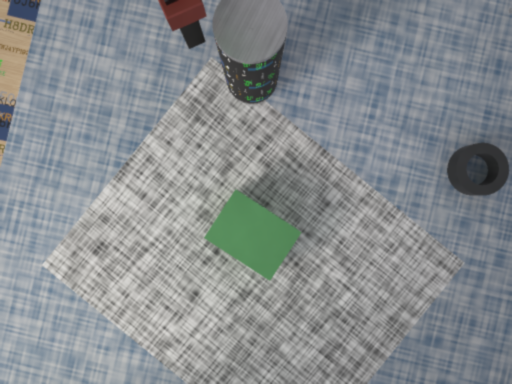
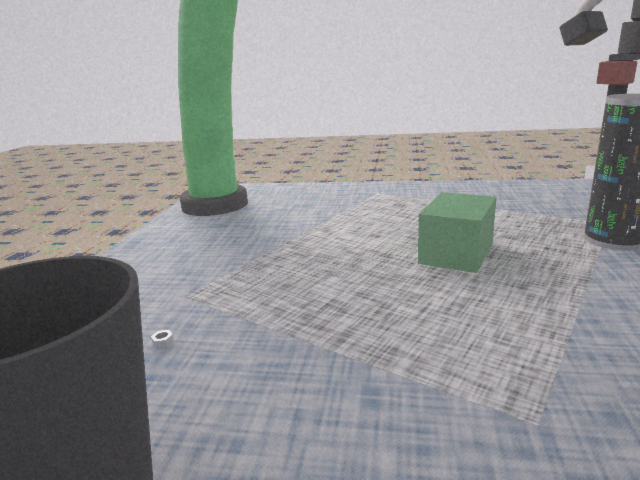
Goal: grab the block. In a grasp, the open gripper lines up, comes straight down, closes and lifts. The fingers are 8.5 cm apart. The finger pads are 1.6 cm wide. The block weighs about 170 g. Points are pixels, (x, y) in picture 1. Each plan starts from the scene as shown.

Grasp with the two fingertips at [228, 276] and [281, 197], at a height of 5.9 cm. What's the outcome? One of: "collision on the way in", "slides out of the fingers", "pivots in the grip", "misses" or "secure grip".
misses

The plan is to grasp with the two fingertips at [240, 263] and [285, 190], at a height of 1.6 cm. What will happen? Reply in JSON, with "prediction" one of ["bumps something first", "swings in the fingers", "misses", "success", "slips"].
{"prediction": "success"}

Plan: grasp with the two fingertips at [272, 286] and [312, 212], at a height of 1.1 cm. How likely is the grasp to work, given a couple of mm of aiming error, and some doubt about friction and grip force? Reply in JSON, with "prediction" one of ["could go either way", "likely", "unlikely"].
{"prediction": "unlikely"}

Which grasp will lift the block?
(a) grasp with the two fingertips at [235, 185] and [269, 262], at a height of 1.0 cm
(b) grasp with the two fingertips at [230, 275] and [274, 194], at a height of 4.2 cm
(b)

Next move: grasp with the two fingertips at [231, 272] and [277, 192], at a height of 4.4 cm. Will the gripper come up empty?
No

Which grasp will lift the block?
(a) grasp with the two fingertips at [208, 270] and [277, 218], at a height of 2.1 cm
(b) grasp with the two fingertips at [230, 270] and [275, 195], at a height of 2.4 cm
(b)

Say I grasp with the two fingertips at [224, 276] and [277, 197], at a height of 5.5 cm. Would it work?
No

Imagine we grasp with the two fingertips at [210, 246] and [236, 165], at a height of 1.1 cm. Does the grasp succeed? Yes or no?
No
